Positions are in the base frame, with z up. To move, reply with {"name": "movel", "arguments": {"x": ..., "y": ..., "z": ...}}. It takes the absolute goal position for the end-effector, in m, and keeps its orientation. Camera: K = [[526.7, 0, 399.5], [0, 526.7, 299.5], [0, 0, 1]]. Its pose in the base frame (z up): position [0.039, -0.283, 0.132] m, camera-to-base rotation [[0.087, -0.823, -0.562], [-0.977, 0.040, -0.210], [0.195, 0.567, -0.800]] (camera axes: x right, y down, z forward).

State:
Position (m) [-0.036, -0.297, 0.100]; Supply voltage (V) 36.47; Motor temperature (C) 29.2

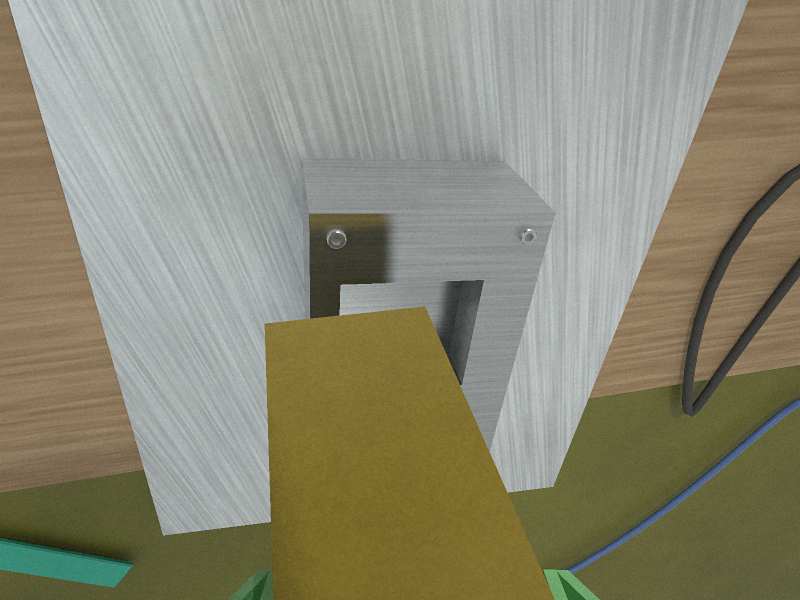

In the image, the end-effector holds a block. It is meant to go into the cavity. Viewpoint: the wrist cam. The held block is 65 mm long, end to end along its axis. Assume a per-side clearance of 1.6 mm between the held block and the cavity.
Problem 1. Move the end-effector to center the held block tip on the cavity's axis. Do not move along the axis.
{"name": "movel", "arguments": {"x": -0.043, "y": -0.314, "z": 0.100}}
